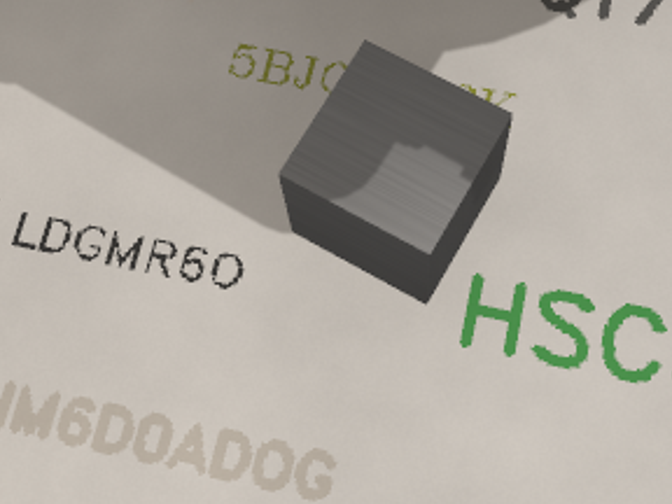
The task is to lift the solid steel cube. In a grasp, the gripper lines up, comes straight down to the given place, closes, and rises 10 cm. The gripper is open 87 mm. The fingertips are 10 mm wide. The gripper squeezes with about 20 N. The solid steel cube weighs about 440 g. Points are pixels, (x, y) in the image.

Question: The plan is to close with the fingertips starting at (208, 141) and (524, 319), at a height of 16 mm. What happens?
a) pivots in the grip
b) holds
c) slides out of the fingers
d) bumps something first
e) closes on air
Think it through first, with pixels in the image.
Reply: Way in: clear.
The fingers overlap it by 22 mm from their tips.
Width at the pads: 37 mm
Once gripped, the pads press on it head-on.
Weight: about 440 g
Center of mass: (396, 176), 17 mm horizontally from the middle of where it's gripped
The pads can hold that.
Answer: b
